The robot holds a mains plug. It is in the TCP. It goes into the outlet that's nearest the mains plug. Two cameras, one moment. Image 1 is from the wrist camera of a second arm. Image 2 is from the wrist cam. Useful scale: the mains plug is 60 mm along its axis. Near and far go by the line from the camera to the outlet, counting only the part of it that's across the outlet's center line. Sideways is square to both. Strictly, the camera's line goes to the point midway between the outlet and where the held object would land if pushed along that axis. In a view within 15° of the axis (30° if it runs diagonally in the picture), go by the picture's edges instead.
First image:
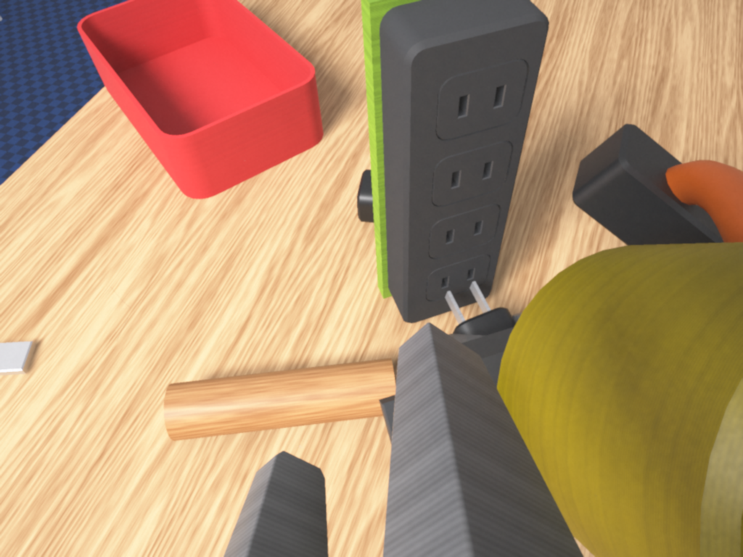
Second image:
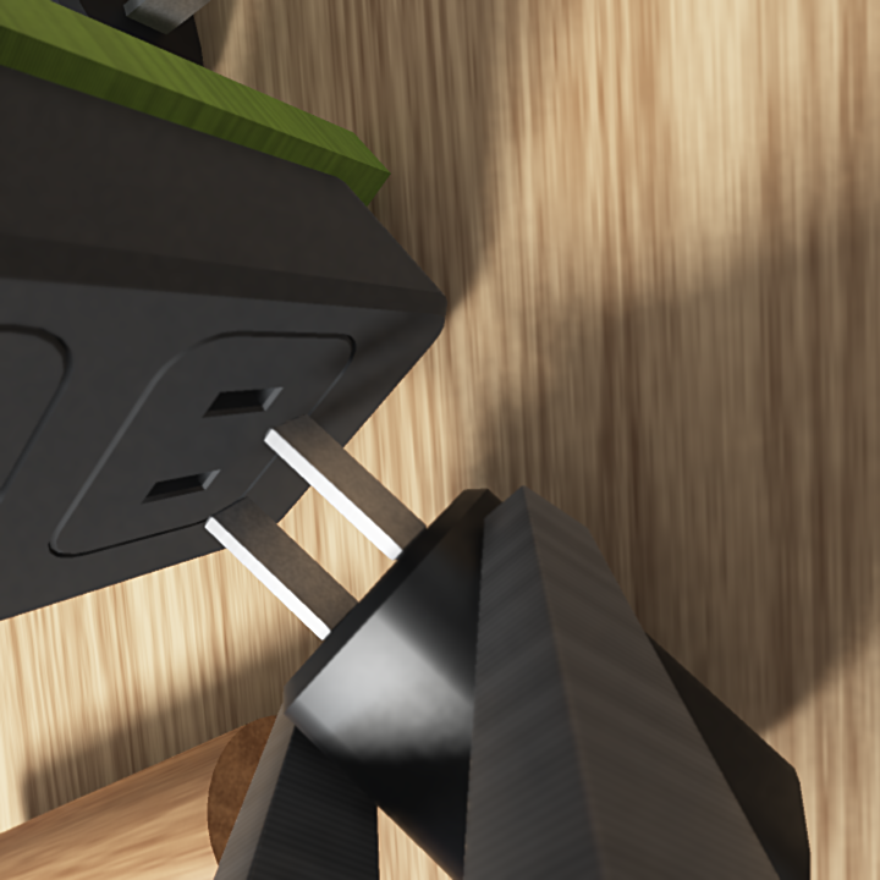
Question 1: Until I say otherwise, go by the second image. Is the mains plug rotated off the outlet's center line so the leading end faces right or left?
Left
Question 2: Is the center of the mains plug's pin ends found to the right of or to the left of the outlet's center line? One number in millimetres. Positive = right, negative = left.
2.0
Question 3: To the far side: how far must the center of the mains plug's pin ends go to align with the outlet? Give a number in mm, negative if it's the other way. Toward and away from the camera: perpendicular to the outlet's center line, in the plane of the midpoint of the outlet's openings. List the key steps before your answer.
The second image: leading end at [253, 468], outlet at [211, 445]
The first image: leading end at [459, 288], outlet at [458, 278]
Let g be the gap along the axis, d the offset away from the second image's camera, and s the offset to the right in the second image
s ≈ 2.0 mm
In the second image it looks 4.1 mm out along the axis: 0.91 g + 0.42 d - 0.01 s = 4.1
In the first image it looks -1.7 mm across the axis (right is positive): -0.88 d + 0.47 s = -1.7
Solving: g = 3.1 mm, d = 3.0 mm
So: -3.0
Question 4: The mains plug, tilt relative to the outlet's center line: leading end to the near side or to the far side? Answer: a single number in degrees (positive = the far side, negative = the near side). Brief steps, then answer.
If it were straight, the mains plug would be seen about 68° from end-on
It's seen about 76° from end-on
Its rear end leans 76 - 68 = 8° to the far side, so its leading end points to the near side
So: -8
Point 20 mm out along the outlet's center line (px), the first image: [477, 313]
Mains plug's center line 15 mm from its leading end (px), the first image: [474, 317]
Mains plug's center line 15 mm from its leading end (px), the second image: [360, 569]
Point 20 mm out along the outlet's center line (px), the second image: [328, 609]
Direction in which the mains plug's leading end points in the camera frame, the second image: [-0.74, -0.67, 0.09]
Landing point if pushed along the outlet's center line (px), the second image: [236, 444]
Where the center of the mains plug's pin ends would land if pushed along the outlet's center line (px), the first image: [456, 283]
